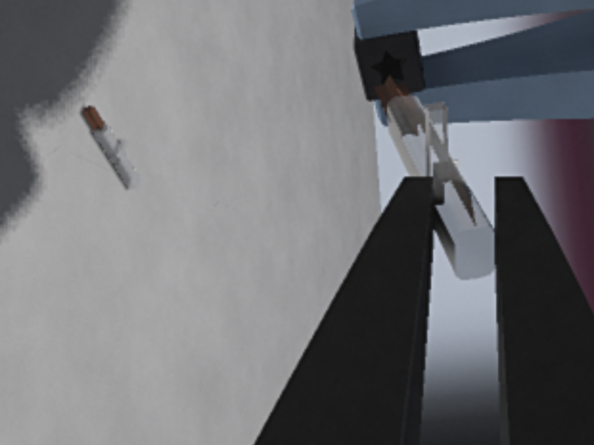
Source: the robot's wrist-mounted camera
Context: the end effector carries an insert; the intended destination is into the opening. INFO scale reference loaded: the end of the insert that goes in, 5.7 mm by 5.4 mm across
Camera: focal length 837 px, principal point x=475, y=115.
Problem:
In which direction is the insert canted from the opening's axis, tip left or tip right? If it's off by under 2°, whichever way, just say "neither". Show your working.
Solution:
Tip at x=389, y=90
50 mm back along its center line: x=473, y=249
If it were straight, that would be at x=395, y=249
The difference has a component of 78.3 px right
At about 8.11 px/mm, that's 78.3 / 8.11 = 9.7 mm
Its tail end leans asin(9.7 / 50) = 11° that way, so its tip points left
Final answer: Left

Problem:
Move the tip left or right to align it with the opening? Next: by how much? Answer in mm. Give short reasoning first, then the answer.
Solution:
Tip at x=389, y=90, opening at x=390, y=68
Gap along the axis ≈ 9.6 mm
Pushed straight in, it lands at x=389, y=70
Its miss has a component of 0.9 px left
Scale that way ≈ 5.4 px/mm
Offset = 0.9 / 5.4 = 0.2 mm
Final answer: Right, 0.2 mm

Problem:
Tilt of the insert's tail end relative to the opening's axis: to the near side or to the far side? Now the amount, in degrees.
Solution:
Far side, 1°

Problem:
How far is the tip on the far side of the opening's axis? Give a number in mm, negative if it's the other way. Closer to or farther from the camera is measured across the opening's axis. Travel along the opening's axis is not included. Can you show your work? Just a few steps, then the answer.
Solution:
Tip at x=389, y=90, opening at x=390, y=68
Gap along the axis ≈ 9.6 mm
Pushed straight in, it lands at x=389, y=70
Its miss has a component of 1.6 px to the far side
Scale that way ≈ 5.01 px/mm
Offset = 1.6 / 5.01 = 0.3 mm
Final answer: 0.3
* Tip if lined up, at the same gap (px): x=390, y=88
